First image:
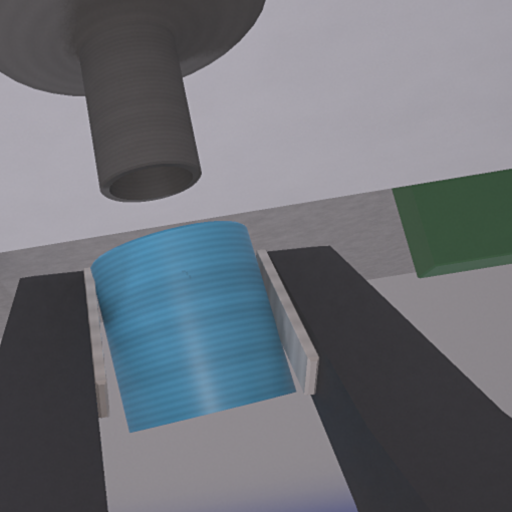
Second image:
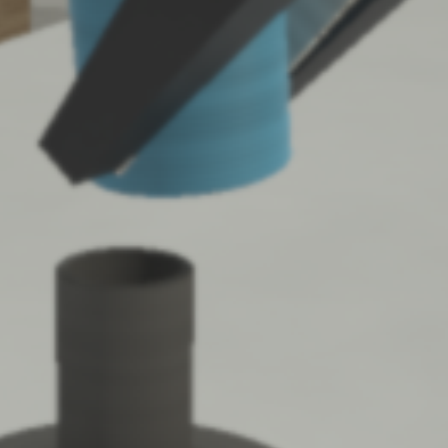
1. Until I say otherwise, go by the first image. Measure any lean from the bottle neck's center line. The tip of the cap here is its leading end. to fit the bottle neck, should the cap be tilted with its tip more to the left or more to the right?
right
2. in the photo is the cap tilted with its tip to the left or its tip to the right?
left
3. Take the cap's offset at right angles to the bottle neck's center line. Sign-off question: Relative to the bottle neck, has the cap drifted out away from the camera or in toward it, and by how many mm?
In toward the camera, 6.1 mm
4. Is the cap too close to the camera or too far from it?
Too close
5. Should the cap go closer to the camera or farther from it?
Farther
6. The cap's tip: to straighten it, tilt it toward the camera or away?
Away, by 3°.
